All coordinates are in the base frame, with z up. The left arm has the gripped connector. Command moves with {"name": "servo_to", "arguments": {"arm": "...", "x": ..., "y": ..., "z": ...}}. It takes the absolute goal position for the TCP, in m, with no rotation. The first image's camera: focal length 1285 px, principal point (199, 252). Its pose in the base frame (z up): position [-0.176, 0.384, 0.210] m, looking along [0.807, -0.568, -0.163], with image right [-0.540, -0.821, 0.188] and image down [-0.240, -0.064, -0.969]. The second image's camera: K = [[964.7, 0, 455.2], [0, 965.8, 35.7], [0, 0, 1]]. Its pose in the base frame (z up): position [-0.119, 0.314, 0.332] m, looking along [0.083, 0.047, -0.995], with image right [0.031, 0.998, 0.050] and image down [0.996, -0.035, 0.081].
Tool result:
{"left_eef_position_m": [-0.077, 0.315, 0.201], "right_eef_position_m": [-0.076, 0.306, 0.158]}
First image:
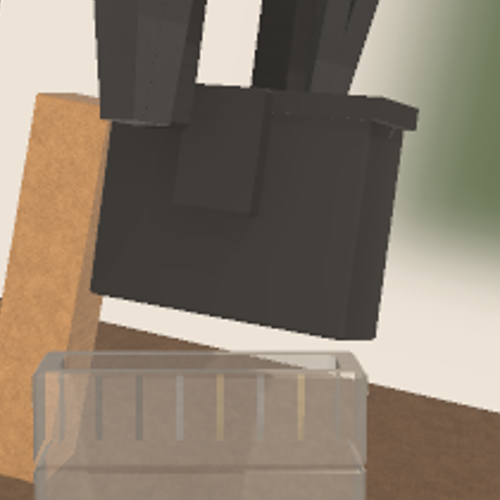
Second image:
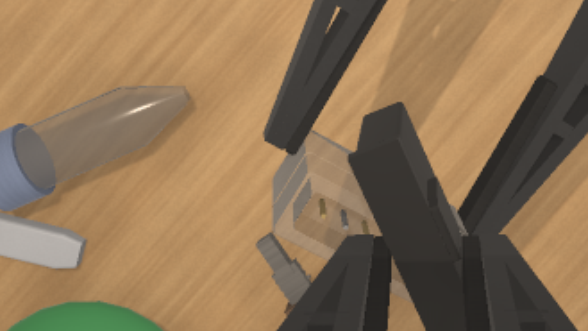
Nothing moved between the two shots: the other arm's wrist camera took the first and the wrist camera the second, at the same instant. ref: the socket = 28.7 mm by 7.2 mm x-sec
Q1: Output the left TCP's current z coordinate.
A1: 0.201 m
